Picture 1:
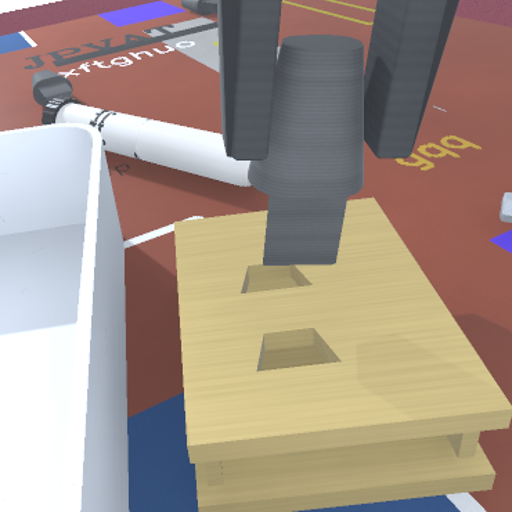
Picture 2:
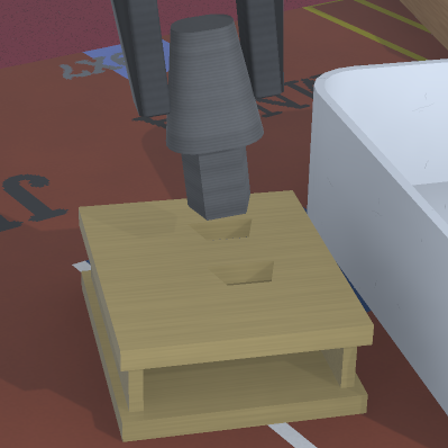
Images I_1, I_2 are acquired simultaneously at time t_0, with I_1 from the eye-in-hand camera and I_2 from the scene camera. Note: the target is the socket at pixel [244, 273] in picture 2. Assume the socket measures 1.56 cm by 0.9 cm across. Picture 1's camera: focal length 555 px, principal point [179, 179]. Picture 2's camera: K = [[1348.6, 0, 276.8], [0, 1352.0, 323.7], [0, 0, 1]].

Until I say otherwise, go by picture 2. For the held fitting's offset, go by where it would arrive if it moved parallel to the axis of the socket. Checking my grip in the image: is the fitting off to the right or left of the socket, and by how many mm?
Left, 5 mm
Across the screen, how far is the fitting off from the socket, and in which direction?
5 mm to the left
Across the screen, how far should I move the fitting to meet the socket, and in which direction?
5 mm to the right
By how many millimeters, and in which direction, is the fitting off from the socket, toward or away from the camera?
7 mm away from the camera
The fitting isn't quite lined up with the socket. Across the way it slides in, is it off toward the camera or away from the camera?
away
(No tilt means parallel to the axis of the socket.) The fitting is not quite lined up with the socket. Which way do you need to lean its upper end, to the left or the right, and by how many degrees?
To the right, 7°
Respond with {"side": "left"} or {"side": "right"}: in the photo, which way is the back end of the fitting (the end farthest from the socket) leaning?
{"side": "left"}
